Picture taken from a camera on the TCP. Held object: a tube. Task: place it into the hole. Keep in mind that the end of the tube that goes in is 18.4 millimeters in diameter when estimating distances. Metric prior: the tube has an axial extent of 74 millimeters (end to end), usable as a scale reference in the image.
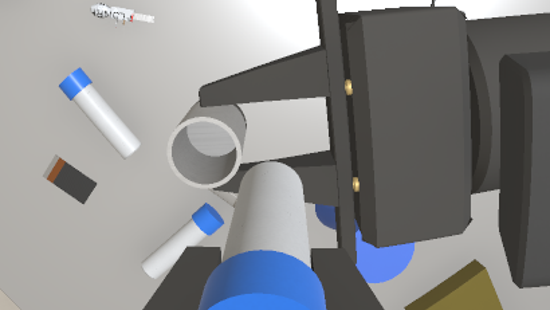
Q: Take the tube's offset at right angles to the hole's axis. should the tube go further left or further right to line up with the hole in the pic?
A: further left
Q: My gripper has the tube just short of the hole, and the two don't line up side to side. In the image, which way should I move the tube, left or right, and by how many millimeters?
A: Left, 23.0 mm
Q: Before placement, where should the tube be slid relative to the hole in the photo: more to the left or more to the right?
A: It should be slid more to the left.
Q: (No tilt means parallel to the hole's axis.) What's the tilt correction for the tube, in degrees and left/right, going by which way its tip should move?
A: 1.6° left
